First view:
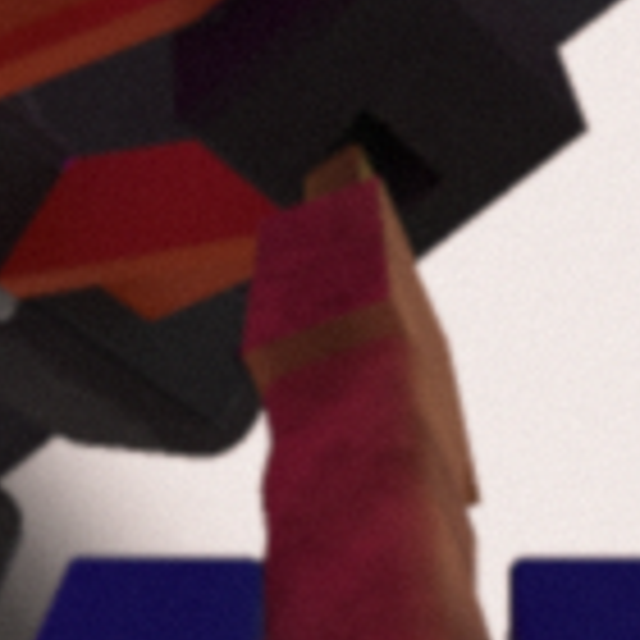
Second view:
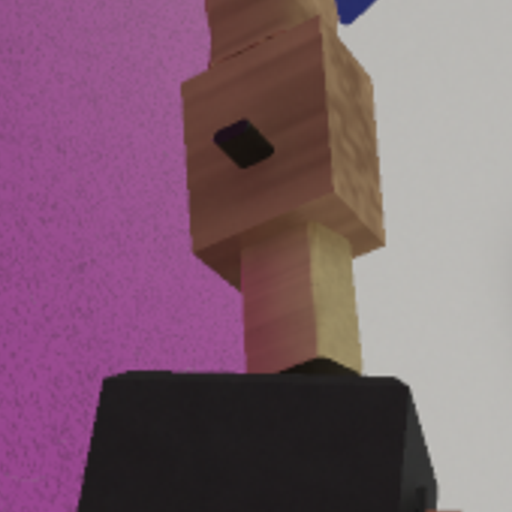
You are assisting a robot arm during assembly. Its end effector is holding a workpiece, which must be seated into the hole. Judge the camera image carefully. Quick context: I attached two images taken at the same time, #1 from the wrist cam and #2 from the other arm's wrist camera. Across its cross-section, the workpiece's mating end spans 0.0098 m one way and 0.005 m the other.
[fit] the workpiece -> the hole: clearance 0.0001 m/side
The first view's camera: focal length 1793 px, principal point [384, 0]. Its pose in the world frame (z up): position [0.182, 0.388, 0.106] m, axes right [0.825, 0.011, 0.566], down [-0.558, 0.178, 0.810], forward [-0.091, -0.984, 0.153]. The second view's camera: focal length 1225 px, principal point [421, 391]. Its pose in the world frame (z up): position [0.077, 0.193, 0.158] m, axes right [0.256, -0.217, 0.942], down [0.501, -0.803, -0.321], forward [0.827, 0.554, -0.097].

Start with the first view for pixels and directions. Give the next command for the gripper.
Tilt the workpiece's back end 12° away from the viewer, pivoting on its tip. Roll it 21° anticlockwise, as seen from its back end. Shift the workpiece 3.0 mm to the right and 2.4 mm toward the viewer. Then guide it straight in.
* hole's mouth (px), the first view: [383, 166]
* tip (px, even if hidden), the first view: [351, 205]
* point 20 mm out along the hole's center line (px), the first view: [413, 329]
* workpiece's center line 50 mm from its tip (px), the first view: [374, 592]
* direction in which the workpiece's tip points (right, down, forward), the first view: [-0.04, -0.30, 0.95]
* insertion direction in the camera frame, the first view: [-0.11, -0.49, 0.87]
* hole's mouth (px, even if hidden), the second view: [303, 412]
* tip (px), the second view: [299, 381]
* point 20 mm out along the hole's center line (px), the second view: [328, 211]
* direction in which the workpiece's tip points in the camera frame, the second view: [0.11, 0.86, -0.50]
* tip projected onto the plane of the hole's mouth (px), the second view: [298, 394]
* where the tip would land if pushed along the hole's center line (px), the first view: [350, 197]

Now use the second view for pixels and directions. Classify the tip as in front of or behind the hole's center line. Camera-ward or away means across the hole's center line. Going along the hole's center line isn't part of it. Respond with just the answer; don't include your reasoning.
in front

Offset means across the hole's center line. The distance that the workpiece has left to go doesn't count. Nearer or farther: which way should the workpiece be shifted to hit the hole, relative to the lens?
Farther
